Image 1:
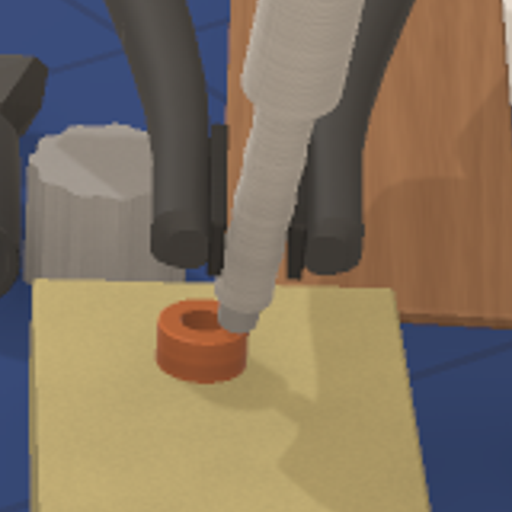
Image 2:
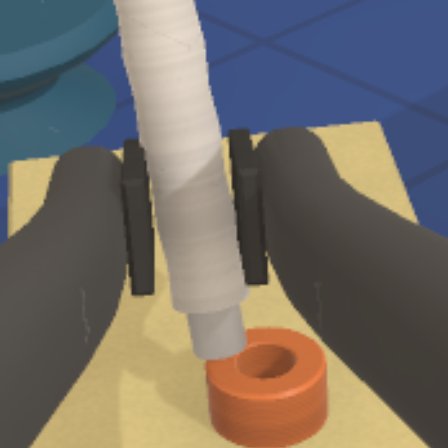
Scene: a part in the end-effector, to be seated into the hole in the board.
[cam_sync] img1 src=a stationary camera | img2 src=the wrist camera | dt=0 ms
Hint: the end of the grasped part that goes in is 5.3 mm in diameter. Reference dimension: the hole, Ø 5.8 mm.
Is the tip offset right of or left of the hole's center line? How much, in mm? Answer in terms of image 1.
right, 4.3 mm
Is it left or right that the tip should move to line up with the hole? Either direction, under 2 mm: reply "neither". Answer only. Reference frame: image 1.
left
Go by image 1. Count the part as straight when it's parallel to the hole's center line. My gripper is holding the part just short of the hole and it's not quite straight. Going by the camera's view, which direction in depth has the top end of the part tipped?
Toward the camera
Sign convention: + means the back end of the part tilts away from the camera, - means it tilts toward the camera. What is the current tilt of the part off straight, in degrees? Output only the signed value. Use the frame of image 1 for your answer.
-15
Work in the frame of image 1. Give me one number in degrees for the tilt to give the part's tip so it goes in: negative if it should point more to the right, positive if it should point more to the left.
-6°
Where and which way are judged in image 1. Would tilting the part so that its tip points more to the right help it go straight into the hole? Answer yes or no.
yes
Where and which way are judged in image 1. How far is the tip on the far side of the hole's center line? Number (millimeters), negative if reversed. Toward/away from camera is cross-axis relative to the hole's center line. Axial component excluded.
-0.9
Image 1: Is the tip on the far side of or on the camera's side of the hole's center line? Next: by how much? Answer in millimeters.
camera's side, 0.9 mm
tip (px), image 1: (237, 319)
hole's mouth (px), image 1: (203, 319)
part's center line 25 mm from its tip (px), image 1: (268, 184)
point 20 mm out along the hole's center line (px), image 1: (212, 186)
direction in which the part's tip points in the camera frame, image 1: [0.02, 0.70, 0.71]
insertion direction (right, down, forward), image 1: [0.06, 0.87, 0.49]
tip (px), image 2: (220, 349)
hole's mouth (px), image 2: (265, 359)
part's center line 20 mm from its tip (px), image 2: (183, 153)
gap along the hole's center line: 0.8 mm
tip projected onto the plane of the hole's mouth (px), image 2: (221, 356)
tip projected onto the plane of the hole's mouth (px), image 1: (236, 325)
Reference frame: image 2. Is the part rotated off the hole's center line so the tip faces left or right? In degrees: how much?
right, 6 degrees
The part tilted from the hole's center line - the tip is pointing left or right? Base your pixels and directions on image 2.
right
